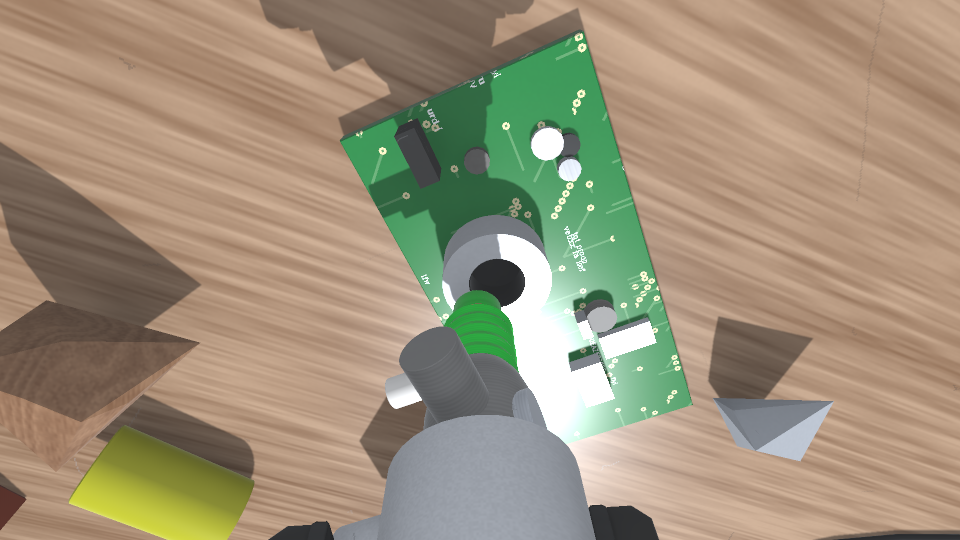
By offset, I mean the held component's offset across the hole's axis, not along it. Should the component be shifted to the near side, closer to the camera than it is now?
Yes
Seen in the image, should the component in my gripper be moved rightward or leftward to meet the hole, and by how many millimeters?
Rightward, 3.8 mm
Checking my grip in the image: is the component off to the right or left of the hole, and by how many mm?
Left, 3.8 mm
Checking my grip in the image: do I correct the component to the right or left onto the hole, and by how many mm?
Right, 3.8 mm
